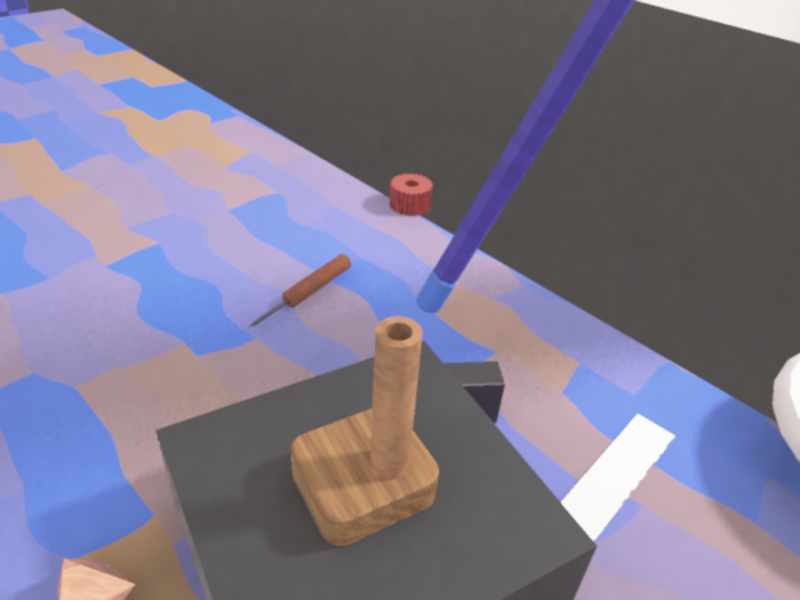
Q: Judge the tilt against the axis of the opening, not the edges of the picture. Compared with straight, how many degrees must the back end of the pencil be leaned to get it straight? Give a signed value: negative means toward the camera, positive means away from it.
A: -1.8°

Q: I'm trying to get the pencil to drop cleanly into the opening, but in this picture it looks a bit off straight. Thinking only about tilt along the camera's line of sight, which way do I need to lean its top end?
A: Toward the camera

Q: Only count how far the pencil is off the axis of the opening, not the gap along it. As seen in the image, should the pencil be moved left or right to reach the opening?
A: Left

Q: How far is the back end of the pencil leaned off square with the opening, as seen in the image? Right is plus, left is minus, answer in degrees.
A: 21.2°

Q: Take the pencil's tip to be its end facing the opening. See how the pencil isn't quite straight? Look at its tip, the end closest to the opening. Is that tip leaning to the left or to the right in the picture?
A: Left
